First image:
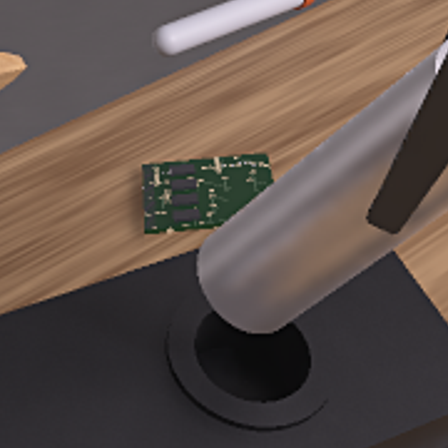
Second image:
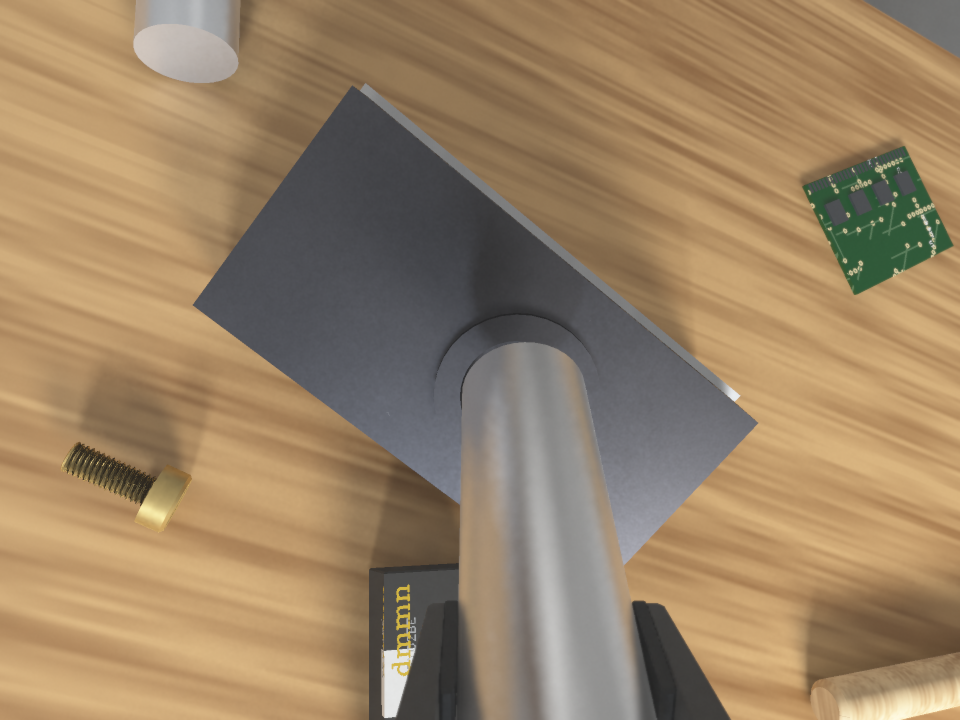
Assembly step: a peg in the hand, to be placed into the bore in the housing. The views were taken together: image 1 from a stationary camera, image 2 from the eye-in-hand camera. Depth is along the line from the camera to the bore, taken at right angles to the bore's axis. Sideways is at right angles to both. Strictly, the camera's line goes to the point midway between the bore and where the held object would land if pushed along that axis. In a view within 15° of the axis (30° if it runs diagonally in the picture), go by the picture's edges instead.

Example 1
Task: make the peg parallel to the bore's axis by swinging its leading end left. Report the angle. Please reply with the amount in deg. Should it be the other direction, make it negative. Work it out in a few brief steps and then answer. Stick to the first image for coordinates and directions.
Leading end at (246, 280)
30 mm back along its center line: (324, 221)
If it were straight, that would be at (280, 197)
The difference has a component of 50.0 px right
At about 4.75 px/mm, that's 50.0 / 4.75 = 10.5 mm
Its tail end leans asin(10.5 / 30) = 20° that way, so its leading end points left
Answer: -20

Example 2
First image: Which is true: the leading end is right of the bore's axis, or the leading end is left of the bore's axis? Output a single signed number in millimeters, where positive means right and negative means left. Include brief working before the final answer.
Leading end at (246, 280), bore at (252, 351)
Gap along the axis ≈ 23.1 mm
Pushed straight in, it lands at (223, 337)
Its miss has a component of 32.2 px left
Scale that way ≈ 4.26 px/mm
Offset = 32.2 / 4.26 = 7.6 mm
Answer: -7.6

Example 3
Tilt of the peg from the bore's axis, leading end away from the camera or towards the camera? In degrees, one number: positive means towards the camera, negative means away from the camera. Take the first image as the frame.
0

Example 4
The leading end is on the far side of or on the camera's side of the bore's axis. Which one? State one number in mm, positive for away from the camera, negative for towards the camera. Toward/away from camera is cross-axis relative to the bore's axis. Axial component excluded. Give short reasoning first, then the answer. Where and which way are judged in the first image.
The first image: leading end at (246, 280), bore at (252, 351)
The second image: leading end at (523, 393), bore at (517, 396)
Let g be the gap along the axis, d the offset away from the first image's camera, and s the offset to the right in the first image
s ≈ -7.6 mm
In the first image it looks 14.2 mm out along the axis: 0.6 g + 0.8 d + 0.01 s = 14.2
In the second image it looks 1.5 mm across the axis (right is positive): 0.99 d - 0.15 s = 1.5
Solving: g = 23.3 mm, d = 0.4 mm
Answer: 0.4

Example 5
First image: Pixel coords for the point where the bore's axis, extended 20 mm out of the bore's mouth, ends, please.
(274, 302)

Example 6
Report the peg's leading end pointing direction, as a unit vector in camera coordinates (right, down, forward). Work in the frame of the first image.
[-0.49, 0.44, 0.76]

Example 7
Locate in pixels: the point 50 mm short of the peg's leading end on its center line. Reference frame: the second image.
(541, 583)

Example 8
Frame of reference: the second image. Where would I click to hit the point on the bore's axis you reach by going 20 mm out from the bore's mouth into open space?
(521, 422)

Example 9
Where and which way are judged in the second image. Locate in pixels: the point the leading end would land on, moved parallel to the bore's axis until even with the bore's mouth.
(518, 367)
